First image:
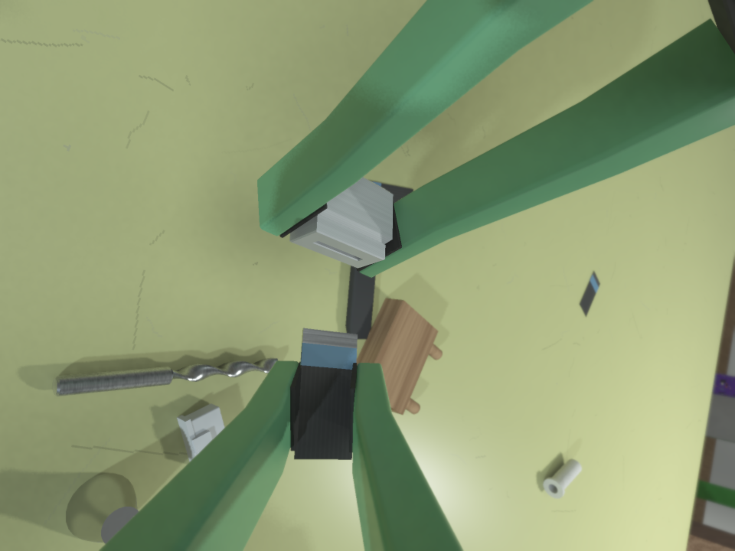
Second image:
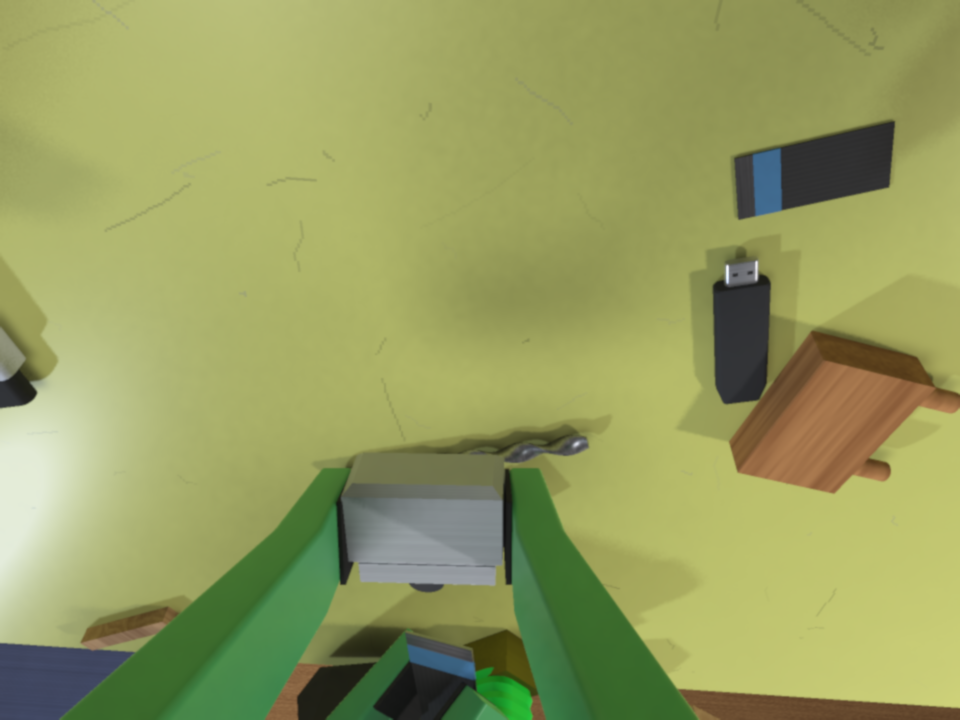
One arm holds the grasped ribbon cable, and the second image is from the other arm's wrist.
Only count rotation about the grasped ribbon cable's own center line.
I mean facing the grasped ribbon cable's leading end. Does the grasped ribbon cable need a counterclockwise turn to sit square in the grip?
no

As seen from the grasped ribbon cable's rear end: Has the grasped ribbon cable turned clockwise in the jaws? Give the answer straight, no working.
yes

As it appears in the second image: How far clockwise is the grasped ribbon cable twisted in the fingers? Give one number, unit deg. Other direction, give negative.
-28

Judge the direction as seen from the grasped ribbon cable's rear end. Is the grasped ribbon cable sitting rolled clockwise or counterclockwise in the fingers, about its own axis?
clockwise
